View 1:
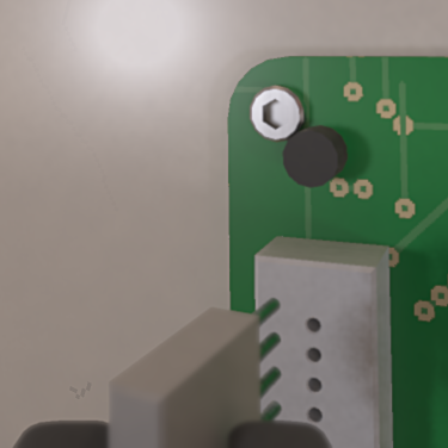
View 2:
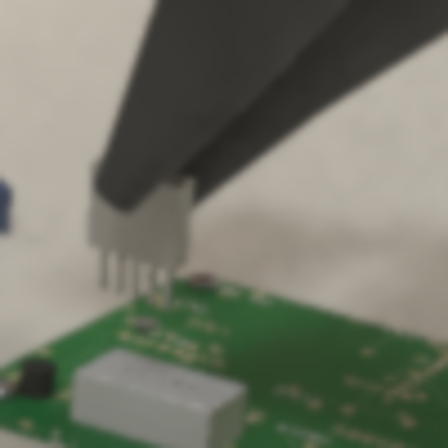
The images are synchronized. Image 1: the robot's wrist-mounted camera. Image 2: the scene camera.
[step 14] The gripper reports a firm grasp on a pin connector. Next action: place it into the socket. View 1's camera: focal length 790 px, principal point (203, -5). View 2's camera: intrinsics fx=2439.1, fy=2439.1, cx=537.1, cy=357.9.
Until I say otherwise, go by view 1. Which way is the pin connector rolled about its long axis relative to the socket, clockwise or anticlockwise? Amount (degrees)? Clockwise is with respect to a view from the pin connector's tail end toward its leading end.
1 degree clockwise
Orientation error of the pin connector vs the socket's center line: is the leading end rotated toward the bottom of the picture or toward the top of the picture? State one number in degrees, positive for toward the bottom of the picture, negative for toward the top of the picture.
-1
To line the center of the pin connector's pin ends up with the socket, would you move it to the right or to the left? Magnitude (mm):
0.4 mm right
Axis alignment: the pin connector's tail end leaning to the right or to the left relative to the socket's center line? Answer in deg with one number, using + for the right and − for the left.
-6
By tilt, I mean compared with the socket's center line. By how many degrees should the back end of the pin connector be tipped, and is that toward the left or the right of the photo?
6°, toward the right.
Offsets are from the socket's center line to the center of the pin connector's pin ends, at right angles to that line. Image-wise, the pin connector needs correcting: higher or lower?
Lower
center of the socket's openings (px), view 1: (314, 385)
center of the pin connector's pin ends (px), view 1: (274, 373)
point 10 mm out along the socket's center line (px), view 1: (282, 442)
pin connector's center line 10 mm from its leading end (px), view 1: (213, 438)
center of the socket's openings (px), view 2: (162, 377)
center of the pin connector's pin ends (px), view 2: (134, 298)
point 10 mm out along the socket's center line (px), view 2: (168, 309)
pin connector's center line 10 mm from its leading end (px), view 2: (138, 231)
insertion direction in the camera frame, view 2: [-0.15, 0.92, 0.35]
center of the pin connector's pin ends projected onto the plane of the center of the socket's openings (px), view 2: (128, 368)
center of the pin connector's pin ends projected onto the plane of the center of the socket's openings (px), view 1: (309, 324)
